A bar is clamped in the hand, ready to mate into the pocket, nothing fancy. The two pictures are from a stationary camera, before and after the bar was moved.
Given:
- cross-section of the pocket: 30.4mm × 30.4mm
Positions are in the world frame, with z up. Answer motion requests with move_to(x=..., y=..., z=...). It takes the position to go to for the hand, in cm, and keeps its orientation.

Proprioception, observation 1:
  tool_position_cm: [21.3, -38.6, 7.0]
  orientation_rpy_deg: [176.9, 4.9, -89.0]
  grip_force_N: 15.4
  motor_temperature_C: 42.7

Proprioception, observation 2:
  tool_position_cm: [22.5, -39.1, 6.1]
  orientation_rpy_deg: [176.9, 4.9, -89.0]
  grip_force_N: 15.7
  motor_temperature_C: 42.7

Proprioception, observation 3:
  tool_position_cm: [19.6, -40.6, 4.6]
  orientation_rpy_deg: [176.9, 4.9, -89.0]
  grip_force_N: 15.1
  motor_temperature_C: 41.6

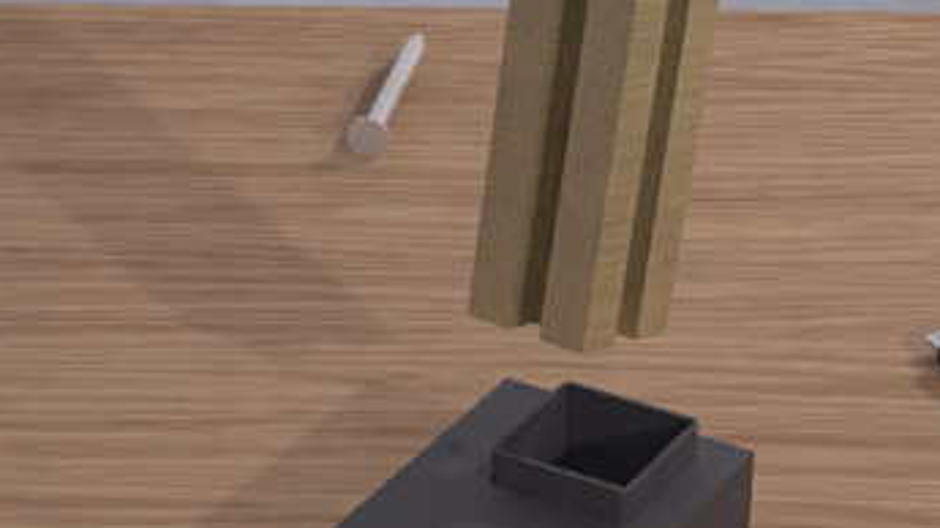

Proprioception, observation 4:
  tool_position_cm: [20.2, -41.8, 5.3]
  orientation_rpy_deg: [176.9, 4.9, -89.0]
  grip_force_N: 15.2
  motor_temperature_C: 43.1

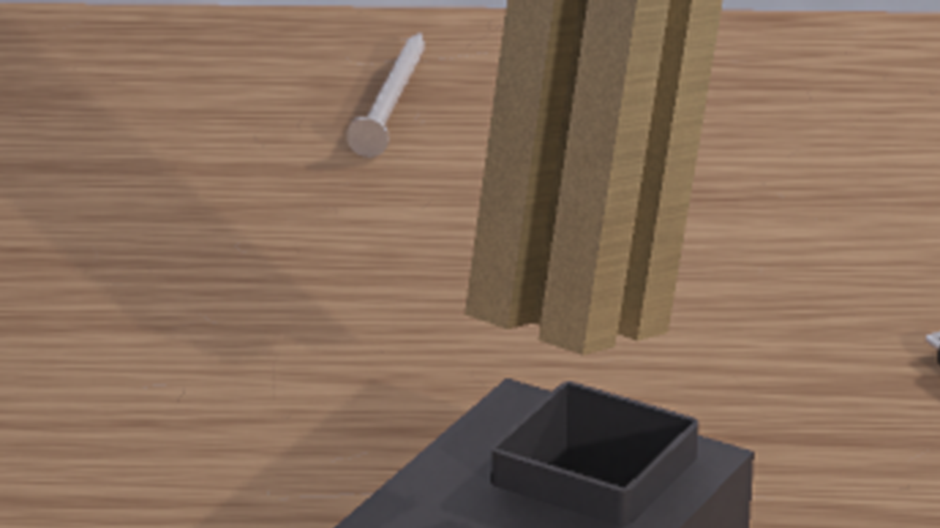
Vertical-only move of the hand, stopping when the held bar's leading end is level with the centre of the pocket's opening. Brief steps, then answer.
Now at [20.2, -41.8, 5.3]
Move by [0.0, 0.0, -2.4]
x: 20.2 + 0.0 = 20.2
y: -41.8 + 0.0 = -41.8
z: 5.3 - 2.4 = 2.9
Answer: move_to(x=20.2, y=-41.8, z=2.9)
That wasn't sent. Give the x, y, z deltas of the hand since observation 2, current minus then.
[-2.3, -2.7, -0.8]
